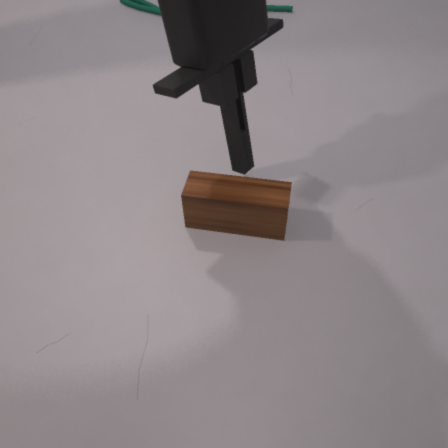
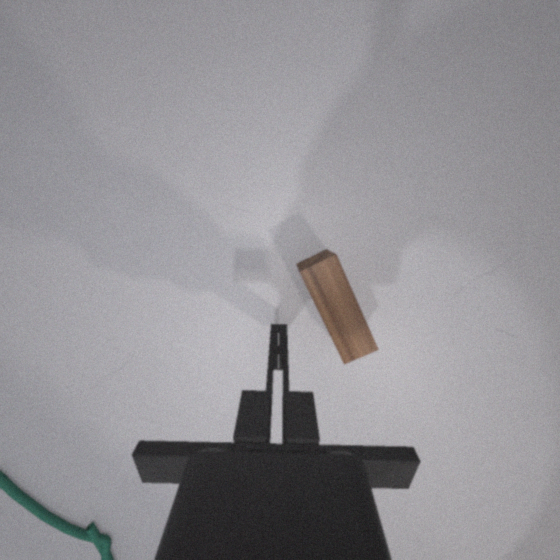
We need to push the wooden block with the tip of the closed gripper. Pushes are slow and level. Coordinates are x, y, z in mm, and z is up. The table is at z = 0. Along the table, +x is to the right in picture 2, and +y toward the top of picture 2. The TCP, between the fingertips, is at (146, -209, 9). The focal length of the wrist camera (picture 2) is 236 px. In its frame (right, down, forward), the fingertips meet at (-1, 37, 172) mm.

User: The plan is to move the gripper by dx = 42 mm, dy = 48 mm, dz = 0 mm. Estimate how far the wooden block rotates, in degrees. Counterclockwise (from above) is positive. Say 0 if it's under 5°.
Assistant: -43
